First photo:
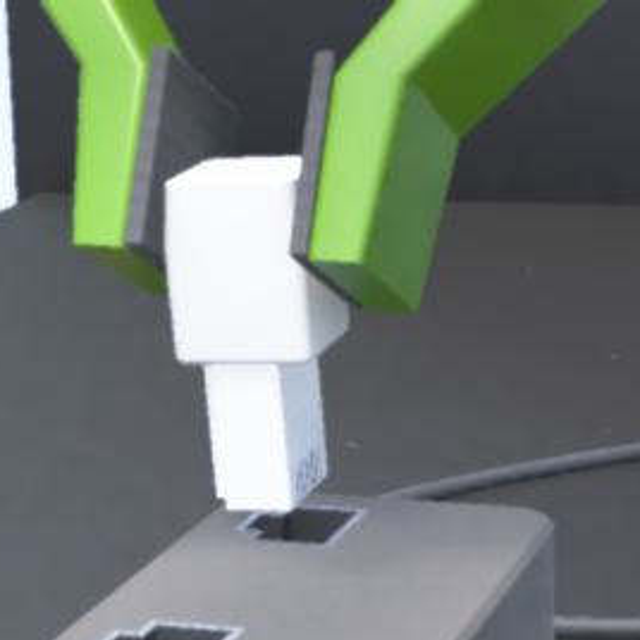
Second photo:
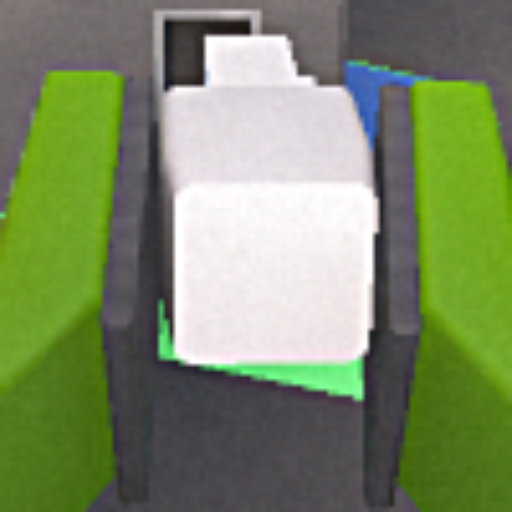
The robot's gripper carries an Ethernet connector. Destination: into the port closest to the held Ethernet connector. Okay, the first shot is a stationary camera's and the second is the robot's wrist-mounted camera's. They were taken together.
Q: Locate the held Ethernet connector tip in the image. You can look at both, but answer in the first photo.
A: (278, 493)

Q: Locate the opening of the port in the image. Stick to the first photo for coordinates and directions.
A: (307, 525)

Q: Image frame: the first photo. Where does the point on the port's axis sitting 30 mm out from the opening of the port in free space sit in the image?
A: (301, 227)

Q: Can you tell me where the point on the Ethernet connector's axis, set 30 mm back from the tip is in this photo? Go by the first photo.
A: (250, 196)

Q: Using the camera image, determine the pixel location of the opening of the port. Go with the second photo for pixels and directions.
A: (208, 86)

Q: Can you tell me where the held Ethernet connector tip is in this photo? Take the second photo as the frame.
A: (244, 102)

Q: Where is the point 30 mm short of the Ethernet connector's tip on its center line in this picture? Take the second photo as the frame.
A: (271, 259)

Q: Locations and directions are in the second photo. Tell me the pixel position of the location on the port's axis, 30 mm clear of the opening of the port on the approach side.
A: (201, 257)

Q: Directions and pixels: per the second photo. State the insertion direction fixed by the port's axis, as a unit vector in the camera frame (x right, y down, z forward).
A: [-0.04, -0.43, 0.90]

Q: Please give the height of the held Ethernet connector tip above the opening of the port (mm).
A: 3.1 mm

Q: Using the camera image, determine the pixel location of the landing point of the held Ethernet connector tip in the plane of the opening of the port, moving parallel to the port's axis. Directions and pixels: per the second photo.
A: (244, 87)

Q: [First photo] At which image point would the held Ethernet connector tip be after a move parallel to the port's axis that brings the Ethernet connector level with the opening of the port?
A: (279, 523)

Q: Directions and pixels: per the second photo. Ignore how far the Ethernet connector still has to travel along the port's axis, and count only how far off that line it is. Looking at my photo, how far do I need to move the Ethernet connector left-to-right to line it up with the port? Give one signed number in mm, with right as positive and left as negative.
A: -3.0 mm

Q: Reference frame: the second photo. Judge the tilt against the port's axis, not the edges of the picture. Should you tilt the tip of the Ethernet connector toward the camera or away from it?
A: toward

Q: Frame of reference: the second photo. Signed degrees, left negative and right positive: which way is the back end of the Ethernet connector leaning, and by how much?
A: +3.0°

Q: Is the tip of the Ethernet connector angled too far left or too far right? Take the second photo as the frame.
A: Too far left

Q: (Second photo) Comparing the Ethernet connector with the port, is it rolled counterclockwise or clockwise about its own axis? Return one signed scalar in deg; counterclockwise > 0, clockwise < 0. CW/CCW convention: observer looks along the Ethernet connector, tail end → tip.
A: -1.2

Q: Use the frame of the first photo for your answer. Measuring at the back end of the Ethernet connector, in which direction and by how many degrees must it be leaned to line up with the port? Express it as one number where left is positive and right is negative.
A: -3.9°

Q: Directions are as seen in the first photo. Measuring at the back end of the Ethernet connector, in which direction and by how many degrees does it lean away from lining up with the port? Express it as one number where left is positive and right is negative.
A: +3.9°
